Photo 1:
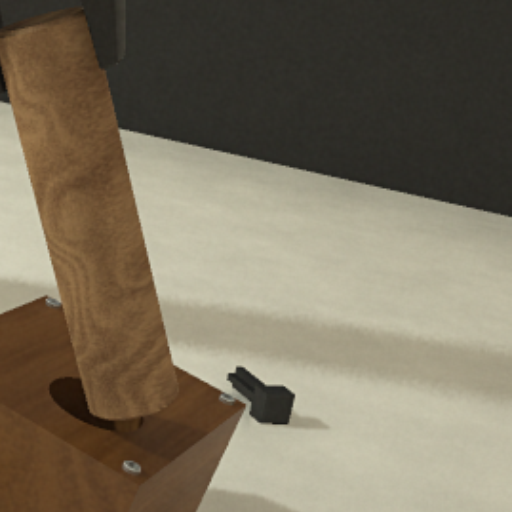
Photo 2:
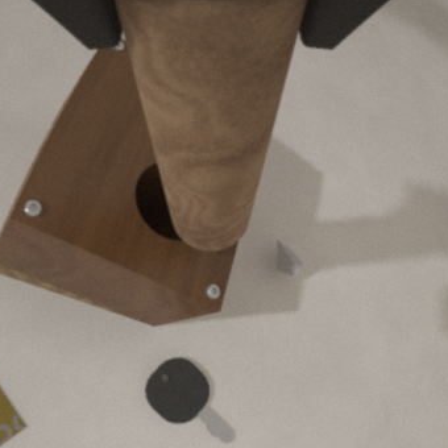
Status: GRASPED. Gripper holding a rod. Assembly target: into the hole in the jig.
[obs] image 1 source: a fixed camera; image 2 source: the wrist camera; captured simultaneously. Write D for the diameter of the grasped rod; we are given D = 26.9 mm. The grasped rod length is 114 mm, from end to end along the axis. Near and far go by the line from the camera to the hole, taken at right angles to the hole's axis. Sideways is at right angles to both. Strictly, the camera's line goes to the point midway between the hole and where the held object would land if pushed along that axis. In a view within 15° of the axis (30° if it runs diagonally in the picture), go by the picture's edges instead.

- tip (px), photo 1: (134, 402)
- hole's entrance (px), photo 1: (96, 403)
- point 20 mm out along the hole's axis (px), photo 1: (119, 347)
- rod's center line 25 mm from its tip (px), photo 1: (115, 324)
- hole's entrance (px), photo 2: (174, 200)
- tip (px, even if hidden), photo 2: (210, 215)
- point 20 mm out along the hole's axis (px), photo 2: (204, 180)
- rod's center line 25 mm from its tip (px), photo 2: (210, 188)
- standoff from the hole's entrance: 8.1 mm
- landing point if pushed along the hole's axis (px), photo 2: (198, 221)
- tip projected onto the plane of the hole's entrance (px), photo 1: (124, 425)
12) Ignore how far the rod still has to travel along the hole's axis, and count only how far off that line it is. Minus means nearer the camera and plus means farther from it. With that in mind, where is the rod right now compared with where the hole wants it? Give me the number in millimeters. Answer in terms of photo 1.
-6.2 mm
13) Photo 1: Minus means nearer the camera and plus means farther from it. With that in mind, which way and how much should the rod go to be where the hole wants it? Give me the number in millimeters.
+6.2 mm
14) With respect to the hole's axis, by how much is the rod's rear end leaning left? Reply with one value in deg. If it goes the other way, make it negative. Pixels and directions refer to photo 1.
34
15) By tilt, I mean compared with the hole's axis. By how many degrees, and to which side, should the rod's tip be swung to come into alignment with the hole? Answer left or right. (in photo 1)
34 degrees, left
